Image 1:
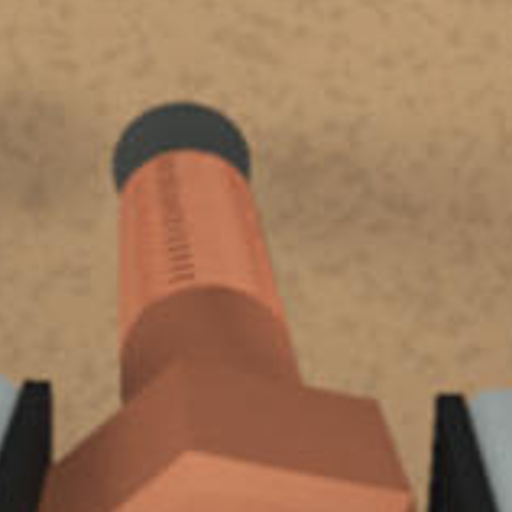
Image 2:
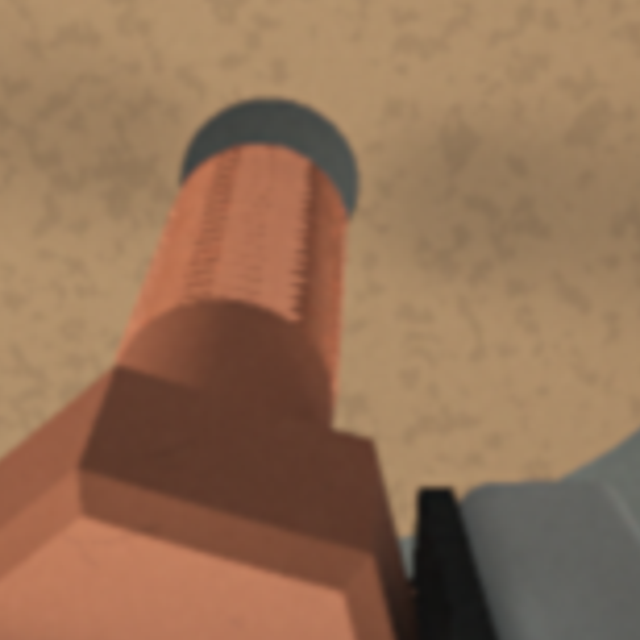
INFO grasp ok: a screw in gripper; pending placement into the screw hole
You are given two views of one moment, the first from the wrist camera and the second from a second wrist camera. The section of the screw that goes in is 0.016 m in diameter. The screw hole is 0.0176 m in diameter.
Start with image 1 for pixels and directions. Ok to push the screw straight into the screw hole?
Yes. It's lined up and straight, so slide it straight in.
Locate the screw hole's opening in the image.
(181, 167)
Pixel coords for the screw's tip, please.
(187, 211)
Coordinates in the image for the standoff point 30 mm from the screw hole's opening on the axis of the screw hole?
(193, 253)
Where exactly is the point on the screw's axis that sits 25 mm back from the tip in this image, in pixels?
(197, 293)
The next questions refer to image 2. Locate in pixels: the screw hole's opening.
(269, 183)
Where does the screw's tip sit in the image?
(259, 225)
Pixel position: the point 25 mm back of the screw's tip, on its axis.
(239, 320)
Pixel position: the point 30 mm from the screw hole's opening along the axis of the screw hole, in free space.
(247, 284)
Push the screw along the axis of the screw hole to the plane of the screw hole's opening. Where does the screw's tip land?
(269, 179)
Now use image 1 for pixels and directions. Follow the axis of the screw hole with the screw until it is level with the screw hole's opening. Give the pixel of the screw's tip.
(181, 171)
